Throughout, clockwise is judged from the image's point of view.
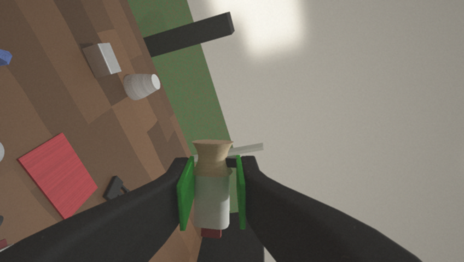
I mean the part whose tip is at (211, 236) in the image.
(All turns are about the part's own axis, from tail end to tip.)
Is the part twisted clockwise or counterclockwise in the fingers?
clockwise

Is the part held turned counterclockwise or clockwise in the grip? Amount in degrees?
clockwise, 11°
